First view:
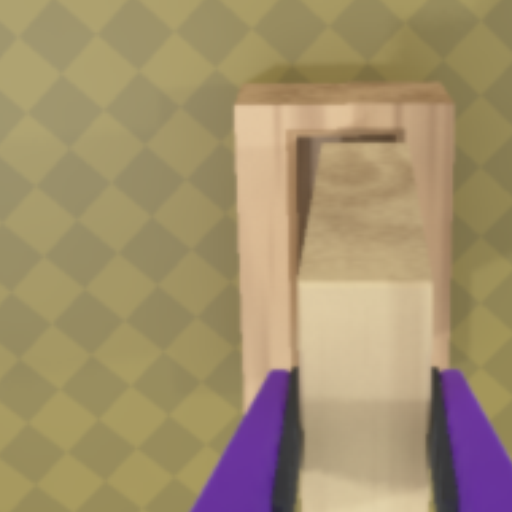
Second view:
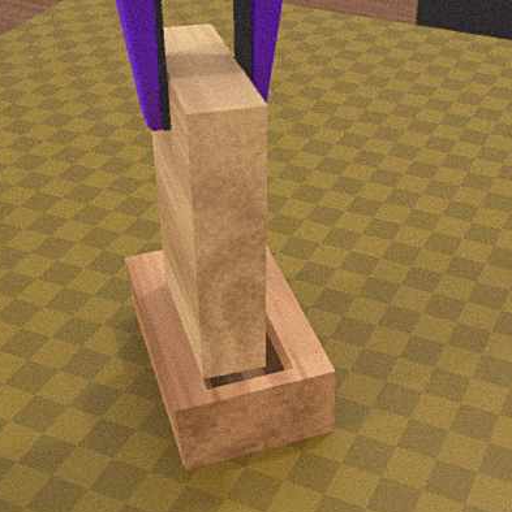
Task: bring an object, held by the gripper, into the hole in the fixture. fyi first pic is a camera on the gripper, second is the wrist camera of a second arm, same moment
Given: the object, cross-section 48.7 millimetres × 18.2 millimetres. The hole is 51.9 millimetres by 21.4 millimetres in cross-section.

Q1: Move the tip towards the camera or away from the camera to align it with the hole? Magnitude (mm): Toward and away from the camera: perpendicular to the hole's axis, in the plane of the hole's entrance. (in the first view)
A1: 0.4 mm away
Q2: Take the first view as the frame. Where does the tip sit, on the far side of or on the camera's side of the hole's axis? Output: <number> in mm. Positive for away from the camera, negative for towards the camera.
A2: -0.4
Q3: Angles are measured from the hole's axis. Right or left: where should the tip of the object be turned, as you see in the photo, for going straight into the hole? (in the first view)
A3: left
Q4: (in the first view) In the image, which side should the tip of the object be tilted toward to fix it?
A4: Left
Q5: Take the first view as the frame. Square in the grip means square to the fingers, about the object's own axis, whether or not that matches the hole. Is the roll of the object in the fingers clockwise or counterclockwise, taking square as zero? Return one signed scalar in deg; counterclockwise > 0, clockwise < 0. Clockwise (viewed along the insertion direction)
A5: 0.0
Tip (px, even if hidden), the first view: (365, 250)
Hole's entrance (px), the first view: (346, 253)
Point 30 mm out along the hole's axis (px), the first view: (352, 309)
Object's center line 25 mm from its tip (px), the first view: (365, 295)
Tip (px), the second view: (212, 321)
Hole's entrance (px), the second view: (224, 318)
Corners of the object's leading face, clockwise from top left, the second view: (167, 281), (219, 272), (262, 366), (204, 378)
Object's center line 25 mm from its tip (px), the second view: (209, 252)
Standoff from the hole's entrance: 0.6 mm
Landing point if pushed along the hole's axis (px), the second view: (212, 323)
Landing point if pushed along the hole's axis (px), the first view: (365, 249)
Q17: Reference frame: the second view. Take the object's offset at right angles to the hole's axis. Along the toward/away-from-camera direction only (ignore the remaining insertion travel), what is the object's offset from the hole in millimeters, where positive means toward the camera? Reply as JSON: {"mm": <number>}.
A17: {"mm": 1.6}
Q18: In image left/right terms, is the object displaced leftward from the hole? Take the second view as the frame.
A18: Yes
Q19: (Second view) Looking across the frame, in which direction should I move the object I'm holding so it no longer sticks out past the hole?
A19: To the right.
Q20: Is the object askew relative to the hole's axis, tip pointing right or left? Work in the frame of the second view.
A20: Left
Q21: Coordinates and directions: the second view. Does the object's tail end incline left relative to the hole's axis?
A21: No
